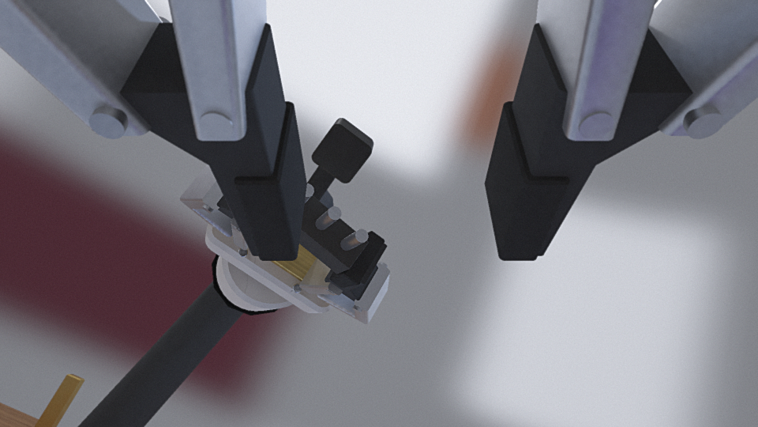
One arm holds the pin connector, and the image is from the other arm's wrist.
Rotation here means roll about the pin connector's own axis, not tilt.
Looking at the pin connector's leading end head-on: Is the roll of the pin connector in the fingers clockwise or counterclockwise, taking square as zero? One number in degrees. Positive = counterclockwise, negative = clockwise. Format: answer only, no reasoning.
-5
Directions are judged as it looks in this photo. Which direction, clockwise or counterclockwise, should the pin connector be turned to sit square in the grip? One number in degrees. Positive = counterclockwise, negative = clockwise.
+5
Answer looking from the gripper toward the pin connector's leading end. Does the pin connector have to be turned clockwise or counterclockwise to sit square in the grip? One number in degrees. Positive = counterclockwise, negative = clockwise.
-5
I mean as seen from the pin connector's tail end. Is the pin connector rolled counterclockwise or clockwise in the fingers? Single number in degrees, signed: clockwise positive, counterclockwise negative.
-5
